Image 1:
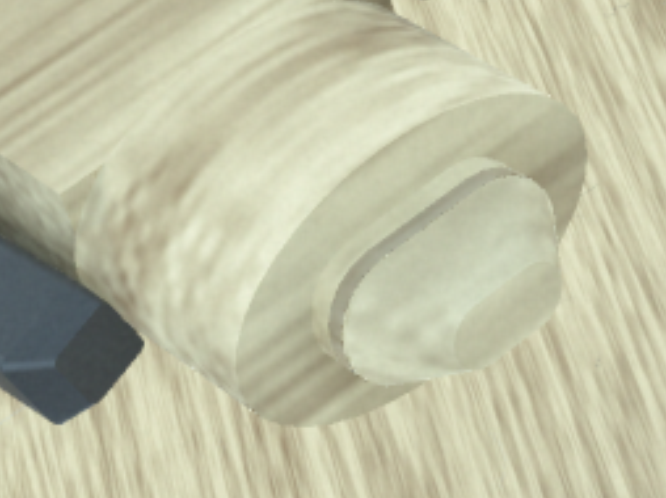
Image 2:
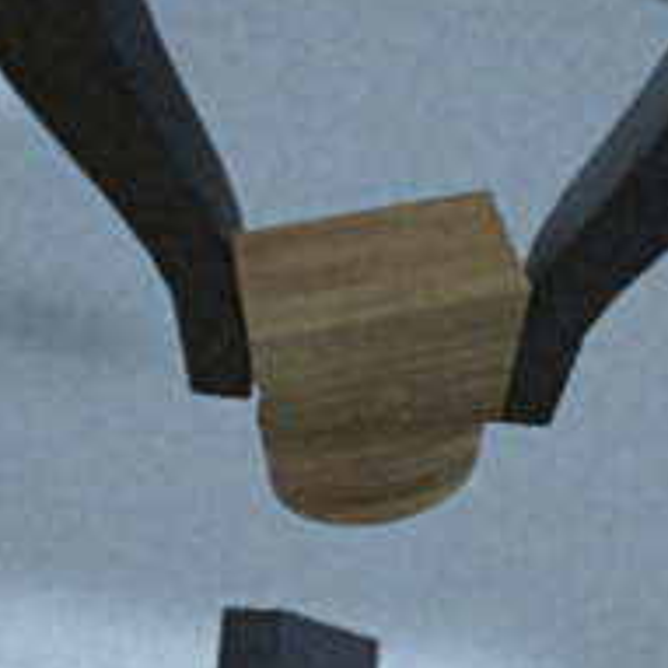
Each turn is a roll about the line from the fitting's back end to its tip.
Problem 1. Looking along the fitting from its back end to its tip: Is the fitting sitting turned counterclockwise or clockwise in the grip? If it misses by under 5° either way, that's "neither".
Counterclockwise
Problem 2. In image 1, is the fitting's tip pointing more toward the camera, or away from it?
Toward
